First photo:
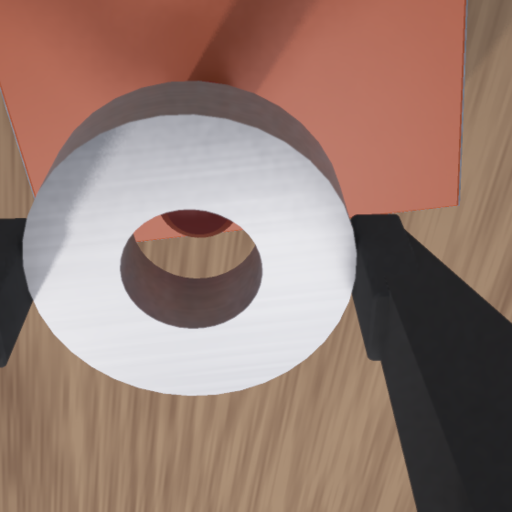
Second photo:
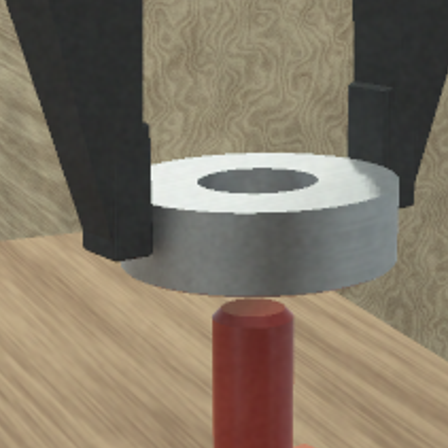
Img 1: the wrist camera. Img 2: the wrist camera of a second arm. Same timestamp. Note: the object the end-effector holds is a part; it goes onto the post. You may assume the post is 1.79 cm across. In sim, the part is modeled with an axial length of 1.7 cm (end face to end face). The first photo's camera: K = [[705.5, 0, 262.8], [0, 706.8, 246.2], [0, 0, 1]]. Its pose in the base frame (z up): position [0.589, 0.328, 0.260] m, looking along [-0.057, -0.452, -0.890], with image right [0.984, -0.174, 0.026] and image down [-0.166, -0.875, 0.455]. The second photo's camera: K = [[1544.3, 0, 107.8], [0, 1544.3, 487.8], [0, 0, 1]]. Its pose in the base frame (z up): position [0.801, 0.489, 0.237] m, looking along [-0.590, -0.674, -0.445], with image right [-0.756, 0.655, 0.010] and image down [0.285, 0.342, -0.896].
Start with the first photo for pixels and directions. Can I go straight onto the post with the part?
Yes. It's lined up and straight, so slide it straight on.
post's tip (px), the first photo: (198, 206)
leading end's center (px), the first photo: (196, 225)
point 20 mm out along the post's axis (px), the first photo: (193, 256)
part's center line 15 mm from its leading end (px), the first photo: (192, 266)
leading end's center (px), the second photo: (257, 259)
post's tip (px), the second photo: (253, 307)
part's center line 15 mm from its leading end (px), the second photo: (257, 189)
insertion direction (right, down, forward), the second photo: [0.03, 0.92, 0.39]
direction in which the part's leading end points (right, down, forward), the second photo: [0.04, 0.92, 0.39]
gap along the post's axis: 11.0 mm
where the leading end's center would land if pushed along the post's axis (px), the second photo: (257, 309)
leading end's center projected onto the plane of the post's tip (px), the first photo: (198, 199)
